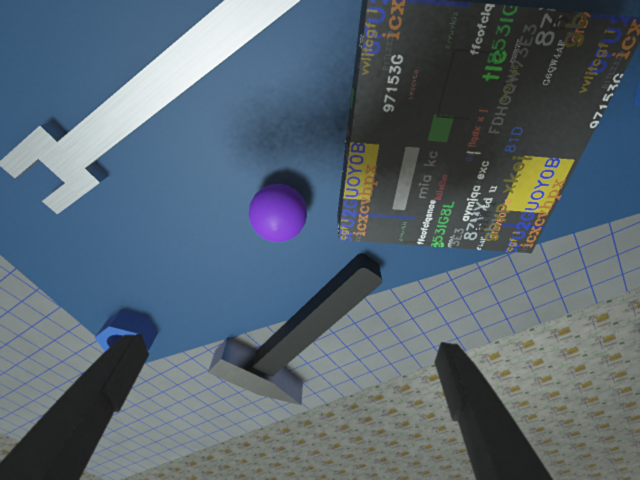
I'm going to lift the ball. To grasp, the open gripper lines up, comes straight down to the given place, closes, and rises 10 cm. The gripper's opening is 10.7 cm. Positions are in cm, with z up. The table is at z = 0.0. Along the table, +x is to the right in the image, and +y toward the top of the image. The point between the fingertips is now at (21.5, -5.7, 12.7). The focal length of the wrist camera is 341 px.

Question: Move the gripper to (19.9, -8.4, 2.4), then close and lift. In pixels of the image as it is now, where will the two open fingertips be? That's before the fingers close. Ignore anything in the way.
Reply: (201, 245) and (362, 249)

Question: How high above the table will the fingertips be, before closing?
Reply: 2.4 cm

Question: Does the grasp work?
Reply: No
